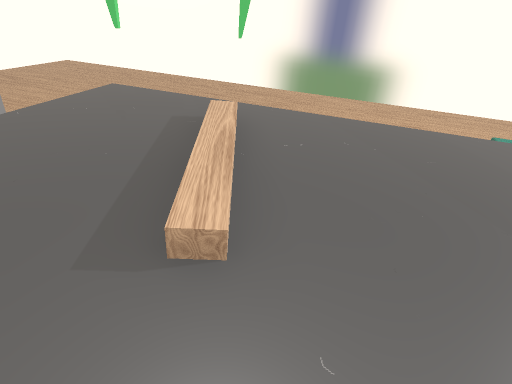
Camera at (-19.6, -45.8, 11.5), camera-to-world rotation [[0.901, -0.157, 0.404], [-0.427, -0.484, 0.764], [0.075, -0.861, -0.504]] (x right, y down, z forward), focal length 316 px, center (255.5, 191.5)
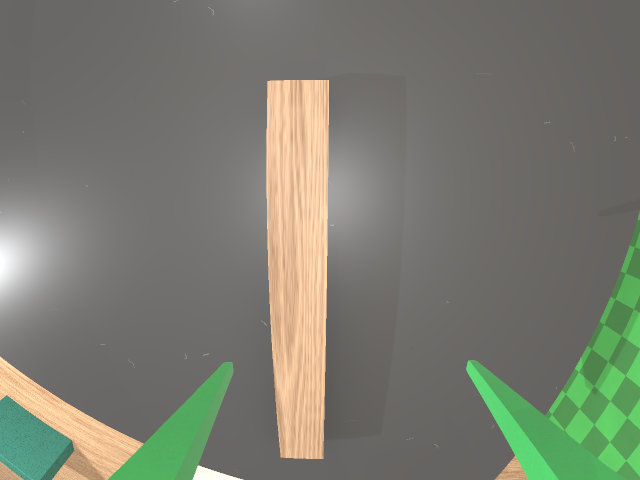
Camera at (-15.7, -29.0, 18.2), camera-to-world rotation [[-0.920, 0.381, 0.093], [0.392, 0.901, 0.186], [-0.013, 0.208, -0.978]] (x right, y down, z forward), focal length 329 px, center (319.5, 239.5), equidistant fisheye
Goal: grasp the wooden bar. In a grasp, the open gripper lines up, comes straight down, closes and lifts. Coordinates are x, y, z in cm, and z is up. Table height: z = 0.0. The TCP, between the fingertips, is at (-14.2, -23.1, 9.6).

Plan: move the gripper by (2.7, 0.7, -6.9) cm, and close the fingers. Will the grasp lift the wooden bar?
No.

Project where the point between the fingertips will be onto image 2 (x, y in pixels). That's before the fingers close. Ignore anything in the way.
(299, 322)

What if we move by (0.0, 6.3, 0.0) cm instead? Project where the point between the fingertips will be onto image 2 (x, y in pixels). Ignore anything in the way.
(405, 477)

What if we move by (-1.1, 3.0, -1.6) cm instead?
(403, 392)

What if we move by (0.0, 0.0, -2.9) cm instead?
(347, 329)

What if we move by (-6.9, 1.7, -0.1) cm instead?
(548, 323)
